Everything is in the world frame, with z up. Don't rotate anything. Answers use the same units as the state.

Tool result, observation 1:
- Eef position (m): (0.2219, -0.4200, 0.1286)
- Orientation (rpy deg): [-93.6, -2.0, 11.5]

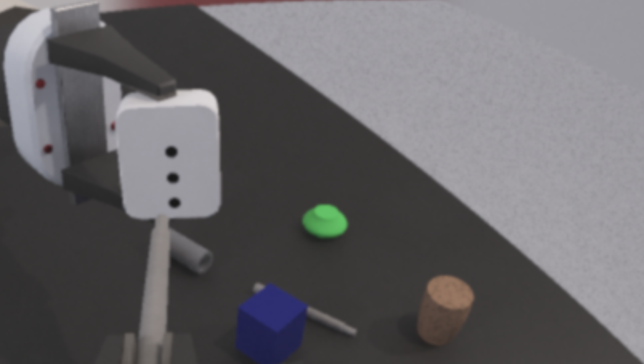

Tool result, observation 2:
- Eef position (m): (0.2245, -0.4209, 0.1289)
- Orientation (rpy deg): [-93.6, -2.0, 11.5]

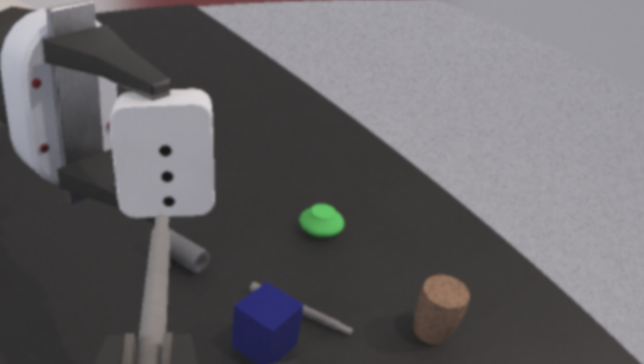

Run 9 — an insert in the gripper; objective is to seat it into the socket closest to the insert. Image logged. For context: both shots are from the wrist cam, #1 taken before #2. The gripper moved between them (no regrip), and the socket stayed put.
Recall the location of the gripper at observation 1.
(0.2219, -0.4200, 0.1286)
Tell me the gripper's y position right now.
-0.4209 m
